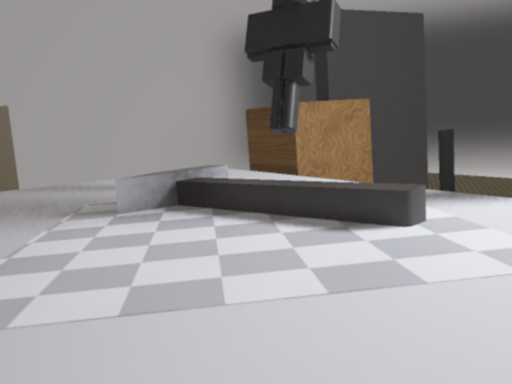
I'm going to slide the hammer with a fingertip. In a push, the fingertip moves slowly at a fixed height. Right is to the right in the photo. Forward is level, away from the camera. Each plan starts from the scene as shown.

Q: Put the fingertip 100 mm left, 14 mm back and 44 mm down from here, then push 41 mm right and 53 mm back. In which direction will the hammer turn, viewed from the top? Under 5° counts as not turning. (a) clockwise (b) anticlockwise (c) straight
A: a

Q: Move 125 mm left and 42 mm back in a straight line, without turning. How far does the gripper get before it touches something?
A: All the way

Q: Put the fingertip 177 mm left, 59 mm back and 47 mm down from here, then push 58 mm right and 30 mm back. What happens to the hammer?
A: It slides, and turns counterclockwise by about 10° (seen from above).

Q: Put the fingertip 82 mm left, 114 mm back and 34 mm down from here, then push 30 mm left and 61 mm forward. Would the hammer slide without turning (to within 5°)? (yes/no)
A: yes

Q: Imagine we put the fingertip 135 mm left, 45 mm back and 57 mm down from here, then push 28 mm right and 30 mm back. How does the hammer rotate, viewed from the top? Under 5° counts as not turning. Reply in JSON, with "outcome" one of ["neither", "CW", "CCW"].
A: {"outcome": "neither"}

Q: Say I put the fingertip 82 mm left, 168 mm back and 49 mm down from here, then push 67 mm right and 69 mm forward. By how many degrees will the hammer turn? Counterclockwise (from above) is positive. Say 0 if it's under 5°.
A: 49
